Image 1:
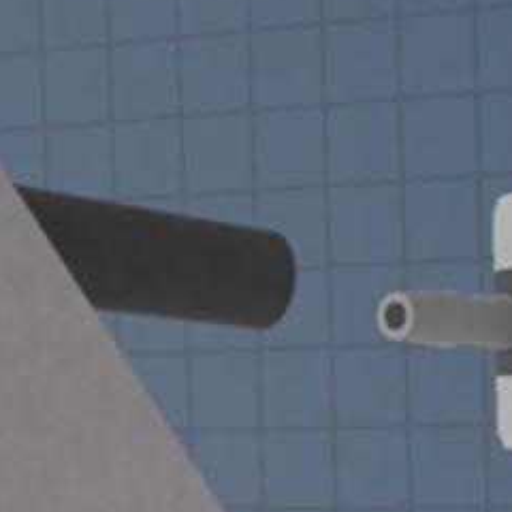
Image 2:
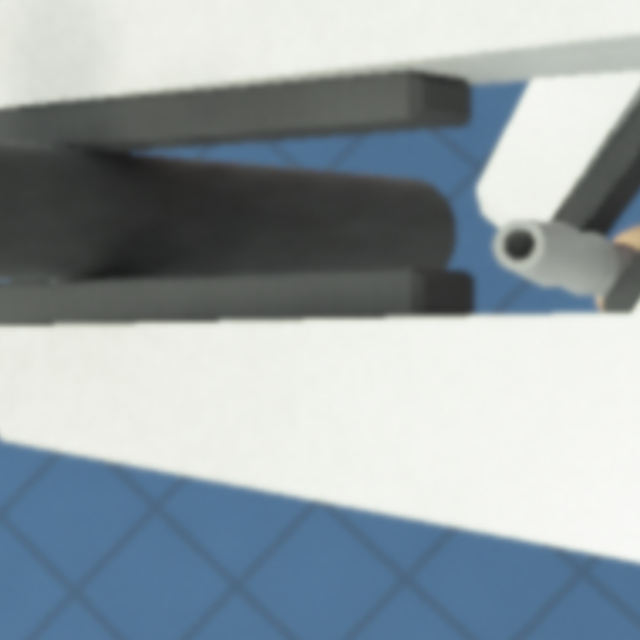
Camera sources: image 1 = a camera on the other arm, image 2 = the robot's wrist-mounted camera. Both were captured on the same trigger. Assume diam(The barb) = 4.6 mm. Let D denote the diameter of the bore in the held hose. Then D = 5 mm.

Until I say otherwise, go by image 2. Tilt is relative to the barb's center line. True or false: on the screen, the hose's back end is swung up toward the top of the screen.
False
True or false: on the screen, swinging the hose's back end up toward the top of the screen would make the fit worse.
False
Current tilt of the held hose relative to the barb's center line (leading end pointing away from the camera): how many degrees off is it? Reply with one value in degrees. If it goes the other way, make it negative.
-8
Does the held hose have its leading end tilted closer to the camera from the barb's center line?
Yes
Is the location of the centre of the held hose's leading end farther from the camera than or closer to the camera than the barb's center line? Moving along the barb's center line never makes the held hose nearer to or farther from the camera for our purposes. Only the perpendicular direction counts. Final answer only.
Farther
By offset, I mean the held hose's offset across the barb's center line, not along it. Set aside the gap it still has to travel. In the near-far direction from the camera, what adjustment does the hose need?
Move it nearer the camera.
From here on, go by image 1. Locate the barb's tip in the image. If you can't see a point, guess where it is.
(395, 315)
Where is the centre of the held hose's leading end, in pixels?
(268, 280)
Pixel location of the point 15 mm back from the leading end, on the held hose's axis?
(76, 251)
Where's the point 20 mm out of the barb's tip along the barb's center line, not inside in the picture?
(196, 305)
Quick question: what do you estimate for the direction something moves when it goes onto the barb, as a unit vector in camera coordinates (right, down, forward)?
[0.56, -0.02, 0.83]
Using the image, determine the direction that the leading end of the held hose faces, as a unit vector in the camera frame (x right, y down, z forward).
[0.68, 0.06, 0.73]
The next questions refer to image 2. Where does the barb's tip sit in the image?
(519, 244)
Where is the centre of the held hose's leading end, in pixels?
(410, 234)
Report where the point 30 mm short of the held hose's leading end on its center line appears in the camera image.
(119, 217)
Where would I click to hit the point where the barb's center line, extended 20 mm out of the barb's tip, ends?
(402, 211)
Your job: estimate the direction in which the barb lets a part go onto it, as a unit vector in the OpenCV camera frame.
[0.52, 0.08, 0.85]
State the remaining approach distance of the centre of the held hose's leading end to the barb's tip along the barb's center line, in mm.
11.1 mm
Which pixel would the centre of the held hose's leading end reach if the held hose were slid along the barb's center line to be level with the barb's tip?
(474, 251)
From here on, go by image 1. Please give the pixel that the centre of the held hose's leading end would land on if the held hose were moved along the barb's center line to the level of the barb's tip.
(371, 288)
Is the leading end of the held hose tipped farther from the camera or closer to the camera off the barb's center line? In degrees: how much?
Closer, 9 degrees
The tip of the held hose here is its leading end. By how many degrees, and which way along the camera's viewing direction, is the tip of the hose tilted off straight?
9° toward the camera
